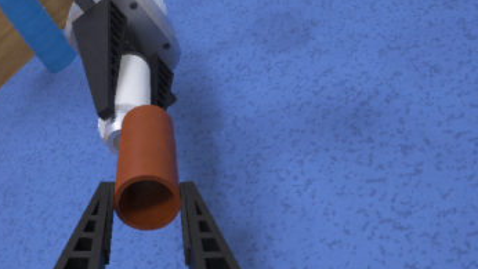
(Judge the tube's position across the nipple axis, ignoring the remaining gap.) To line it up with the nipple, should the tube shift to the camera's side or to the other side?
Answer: the other side
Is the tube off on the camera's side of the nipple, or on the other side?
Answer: the camera's side
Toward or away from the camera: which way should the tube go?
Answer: Away from the camera
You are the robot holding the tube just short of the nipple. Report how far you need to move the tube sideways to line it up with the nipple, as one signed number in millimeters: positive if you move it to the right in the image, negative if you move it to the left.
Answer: -10.0 mm
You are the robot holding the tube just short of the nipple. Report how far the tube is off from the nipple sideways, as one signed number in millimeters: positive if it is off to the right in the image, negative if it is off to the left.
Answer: +10.0 mm
